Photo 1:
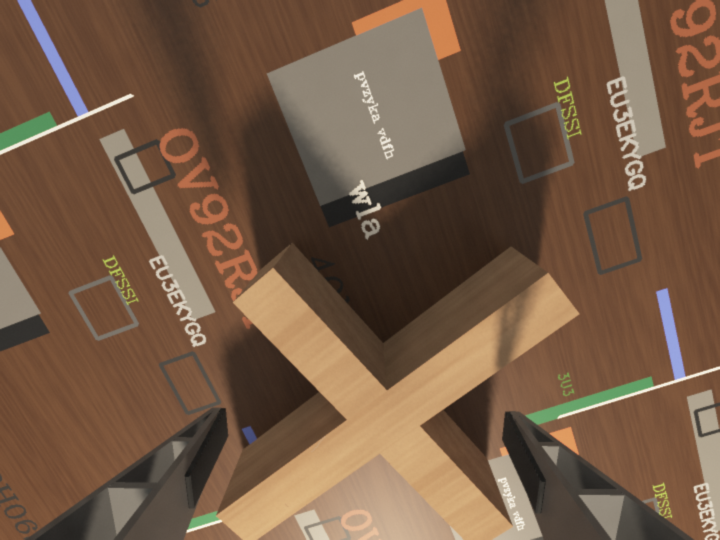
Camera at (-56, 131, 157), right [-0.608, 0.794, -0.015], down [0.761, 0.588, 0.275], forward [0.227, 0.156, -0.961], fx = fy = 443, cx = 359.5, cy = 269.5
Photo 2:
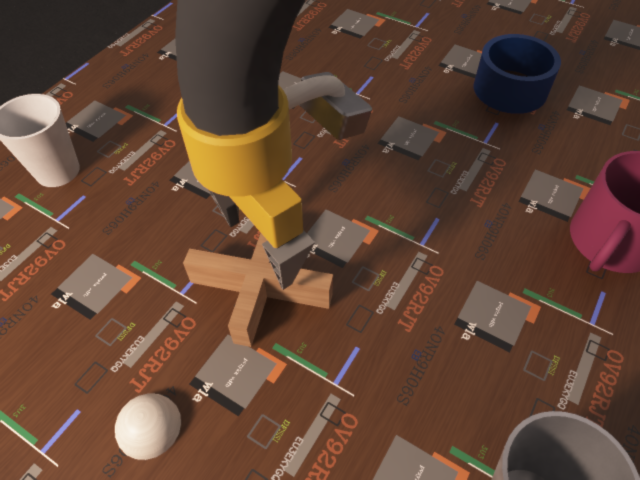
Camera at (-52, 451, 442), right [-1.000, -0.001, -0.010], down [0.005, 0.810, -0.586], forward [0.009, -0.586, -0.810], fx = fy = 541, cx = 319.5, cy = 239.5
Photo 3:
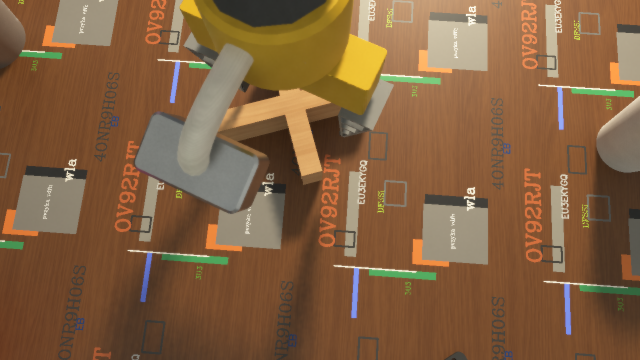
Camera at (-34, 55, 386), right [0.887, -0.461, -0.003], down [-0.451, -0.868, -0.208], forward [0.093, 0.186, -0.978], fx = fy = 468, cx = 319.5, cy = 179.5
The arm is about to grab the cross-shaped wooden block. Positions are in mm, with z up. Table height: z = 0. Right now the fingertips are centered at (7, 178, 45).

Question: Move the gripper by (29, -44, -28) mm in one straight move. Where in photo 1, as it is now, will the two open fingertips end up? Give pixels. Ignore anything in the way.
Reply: (100, 363) and (328, 366)

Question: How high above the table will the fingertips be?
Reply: 17 mm

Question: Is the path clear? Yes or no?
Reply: No

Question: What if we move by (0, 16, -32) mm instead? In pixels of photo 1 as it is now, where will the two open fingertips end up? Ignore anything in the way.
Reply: (290, 392) and (509, 395)

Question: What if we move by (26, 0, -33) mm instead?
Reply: (216, 416) and (430, 418)

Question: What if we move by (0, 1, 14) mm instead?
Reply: (214, 457) and (522, 461)

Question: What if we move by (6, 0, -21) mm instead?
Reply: (236, 397) and (472, 400)

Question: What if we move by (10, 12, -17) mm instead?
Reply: (256, 430) and (493, 433)
